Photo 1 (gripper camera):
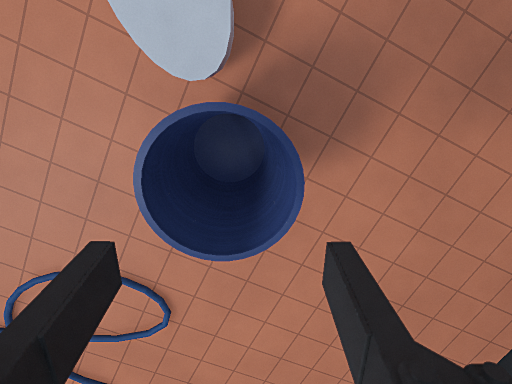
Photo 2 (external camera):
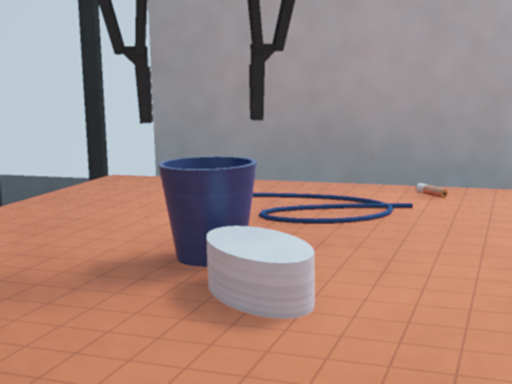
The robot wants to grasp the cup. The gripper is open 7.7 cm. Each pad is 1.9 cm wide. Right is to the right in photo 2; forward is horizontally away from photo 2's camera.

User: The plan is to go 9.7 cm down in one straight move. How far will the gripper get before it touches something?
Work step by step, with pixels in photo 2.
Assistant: Path of the gripper's tip: (201, 121) to (206, 241)
Height above the table: 10.6 cm to 0.9 cm
After 3.1 cm, a finger hits the cup at (252, 159).
Answer: About 3.1 cm
